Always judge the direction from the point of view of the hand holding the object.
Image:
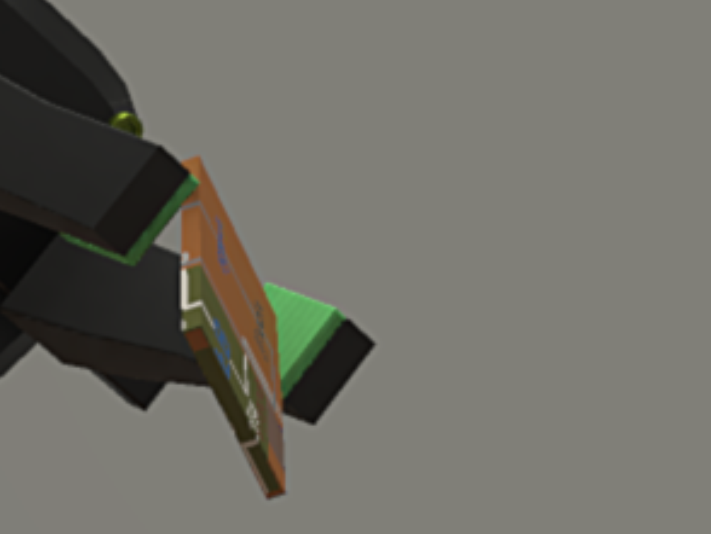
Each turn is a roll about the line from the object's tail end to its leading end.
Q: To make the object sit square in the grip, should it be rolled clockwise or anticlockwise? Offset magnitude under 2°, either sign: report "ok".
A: clockwise
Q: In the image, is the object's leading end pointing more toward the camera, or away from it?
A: toward
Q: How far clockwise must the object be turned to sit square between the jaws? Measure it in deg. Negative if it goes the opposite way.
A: 19
